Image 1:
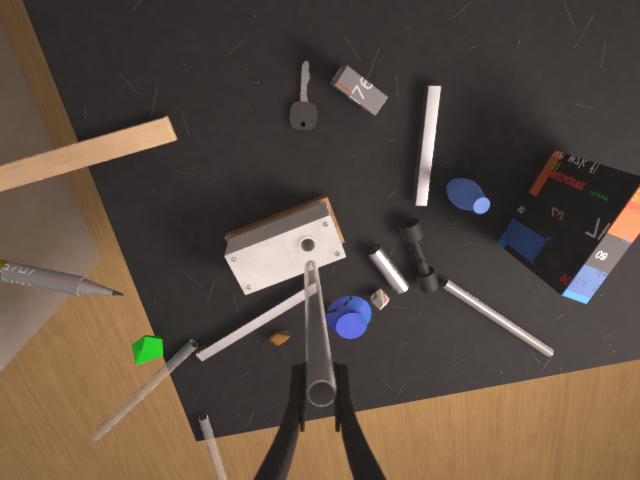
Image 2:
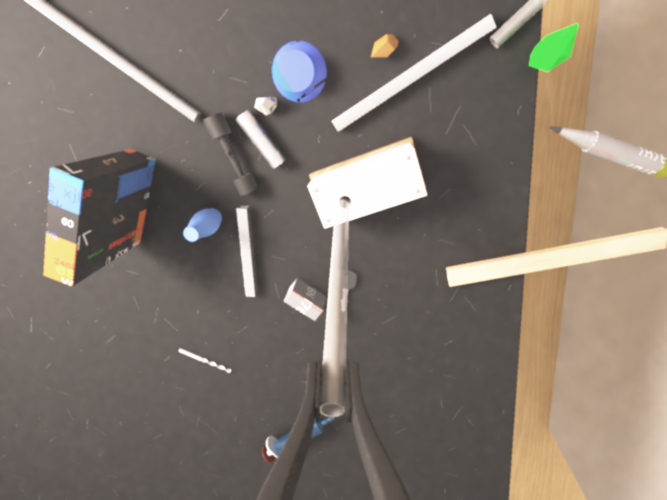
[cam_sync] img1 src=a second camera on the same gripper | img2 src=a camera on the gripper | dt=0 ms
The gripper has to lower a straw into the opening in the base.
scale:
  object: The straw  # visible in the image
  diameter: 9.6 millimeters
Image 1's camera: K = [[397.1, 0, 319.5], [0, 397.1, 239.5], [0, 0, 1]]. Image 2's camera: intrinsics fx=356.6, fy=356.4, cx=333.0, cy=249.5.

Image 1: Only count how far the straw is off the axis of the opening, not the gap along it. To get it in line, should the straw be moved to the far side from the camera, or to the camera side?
To the camera side, 5 mm.
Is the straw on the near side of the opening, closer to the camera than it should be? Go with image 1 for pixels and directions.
No
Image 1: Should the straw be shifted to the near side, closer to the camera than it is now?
Yes
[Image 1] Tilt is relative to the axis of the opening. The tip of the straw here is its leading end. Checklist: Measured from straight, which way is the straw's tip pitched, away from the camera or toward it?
The tip is pitched 13° away from the camera.
